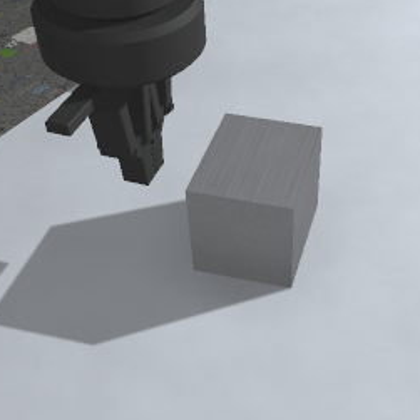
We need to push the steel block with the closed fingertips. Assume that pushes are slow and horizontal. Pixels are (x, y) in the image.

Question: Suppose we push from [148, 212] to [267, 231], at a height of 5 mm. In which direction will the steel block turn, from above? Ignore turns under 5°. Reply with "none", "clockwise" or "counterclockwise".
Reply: none
